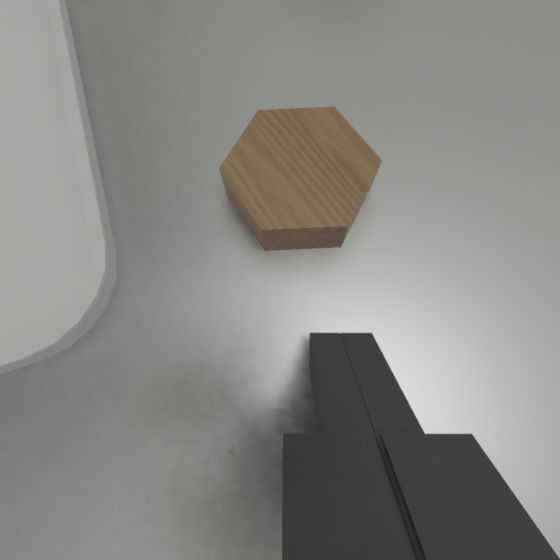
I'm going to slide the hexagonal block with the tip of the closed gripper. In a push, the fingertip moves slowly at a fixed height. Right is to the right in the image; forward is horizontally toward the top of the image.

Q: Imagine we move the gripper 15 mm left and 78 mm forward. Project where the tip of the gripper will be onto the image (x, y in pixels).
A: [301, 192]

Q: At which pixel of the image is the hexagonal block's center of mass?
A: [299, 178]

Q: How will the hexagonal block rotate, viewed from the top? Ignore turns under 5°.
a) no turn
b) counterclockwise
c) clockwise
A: a
